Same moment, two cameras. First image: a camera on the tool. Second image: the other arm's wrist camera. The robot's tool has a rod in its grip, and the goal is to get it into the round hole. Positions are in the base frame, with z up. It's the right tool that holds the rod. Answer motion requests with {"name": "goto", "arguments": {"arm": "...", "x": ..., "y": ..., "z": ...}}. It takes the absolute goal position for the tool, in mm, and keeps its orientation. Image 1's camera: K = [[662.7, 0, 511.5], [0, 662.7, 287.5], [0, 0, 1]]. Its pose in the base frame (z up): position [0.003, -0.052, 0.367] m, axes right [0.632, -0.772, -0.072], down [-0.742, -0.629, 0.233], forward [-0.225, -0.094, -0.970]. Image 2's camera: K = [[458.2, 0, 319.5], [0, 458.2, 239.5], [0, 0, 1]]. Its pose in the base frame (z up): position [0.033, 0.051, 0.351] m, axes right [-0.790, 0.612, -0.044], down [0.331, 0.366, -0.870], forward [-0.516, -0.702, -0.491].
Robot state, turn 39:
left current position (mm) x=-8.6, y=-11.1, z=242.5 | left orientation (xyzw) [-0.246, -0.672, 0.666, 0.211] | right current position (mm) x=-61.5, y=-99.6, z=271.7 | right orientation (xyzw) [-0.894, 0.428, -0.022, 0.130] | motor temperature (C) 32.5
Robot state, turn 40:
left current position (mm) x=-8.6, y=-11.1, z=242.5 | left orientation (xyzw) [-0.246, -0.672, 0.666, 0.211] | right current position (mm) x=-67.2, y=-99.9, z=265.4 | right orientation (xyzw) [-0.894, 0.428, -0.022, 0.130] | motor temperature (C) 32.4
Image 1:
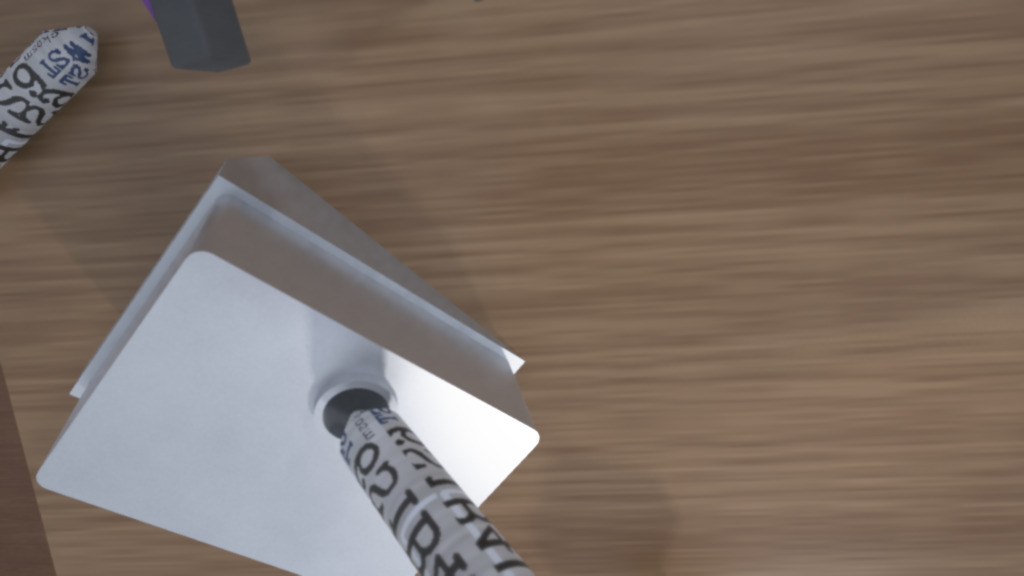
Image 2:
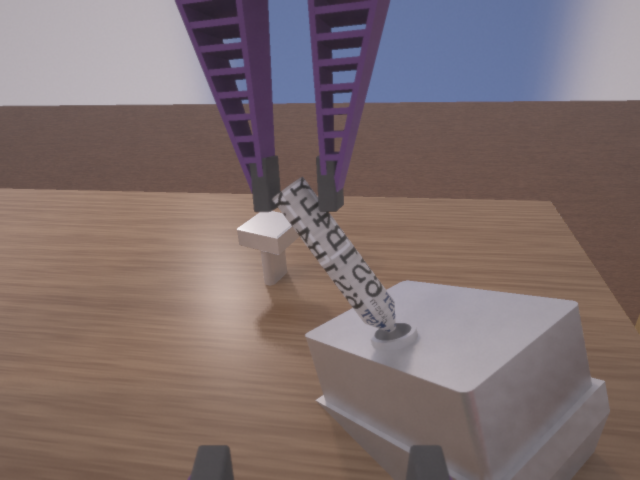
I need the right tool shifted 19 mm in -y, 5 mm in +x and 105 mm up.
{"name": "goto", "arguments": {"arm": "right", "x": -62.2, "y": -118.9, "z": 370.4}}
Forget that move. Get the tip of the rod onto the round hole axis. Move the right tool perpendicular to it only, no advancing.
{"name": "goto", "arguments": {"arm": "right", "x": -67.2, "y": -99.9, "z": 265.4}}
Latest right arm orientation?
[-0.894, 0.428, -0.022, 0.130]
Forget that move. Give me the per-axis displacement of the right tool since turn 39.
x=-5.7, y=-0.3, z=-6.3
